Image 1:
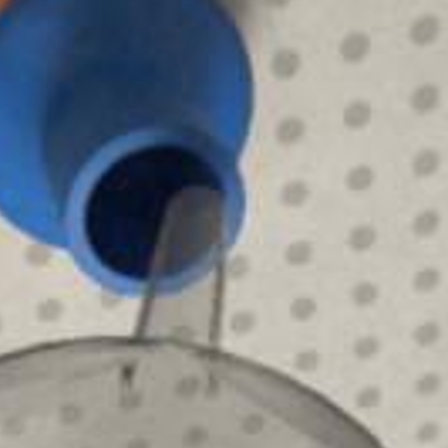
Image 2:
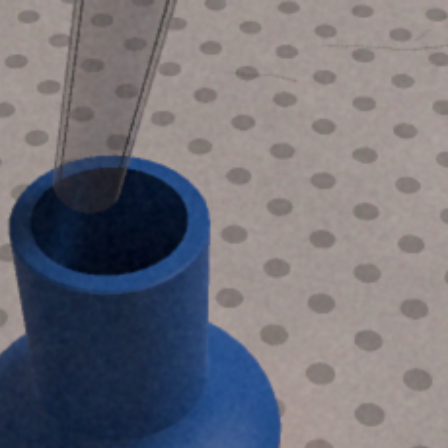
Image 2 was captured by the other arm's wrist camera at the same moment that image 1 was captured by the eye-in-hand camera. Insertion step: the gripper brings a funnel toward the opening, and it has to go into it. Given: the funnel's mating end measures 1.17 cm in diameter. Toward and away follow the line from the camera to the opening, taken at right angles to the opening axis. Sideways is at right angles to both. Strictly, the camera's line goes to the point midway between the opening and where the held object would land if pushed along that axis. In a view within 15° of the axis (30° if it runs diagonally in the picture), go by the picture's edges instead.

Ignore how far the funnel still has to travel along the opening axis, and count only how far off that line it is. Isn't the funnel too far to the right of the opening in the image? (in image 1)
Yes
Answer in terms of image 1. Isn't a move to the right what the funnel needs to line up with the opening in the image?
No
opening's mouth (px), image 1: [154, 215]
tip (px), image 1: [198, 215]
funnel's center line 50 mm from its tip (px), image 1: [163, 413]
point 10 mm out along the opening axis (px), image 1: [168, 242]
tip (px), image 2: [86, 184]
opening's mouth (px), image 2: [109, 219]
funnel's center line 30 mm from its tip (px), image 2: [120, 23]
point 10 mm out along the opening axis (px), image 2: [105, 160]
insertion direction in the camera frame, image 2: [0.00, 0.57, 0.82]
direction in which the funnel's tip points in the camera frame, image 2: [-0.21, 0.37, 0.91]
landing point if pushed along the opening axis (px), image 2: [87, 193]
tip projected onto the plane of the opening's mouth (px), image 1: [196, 211]
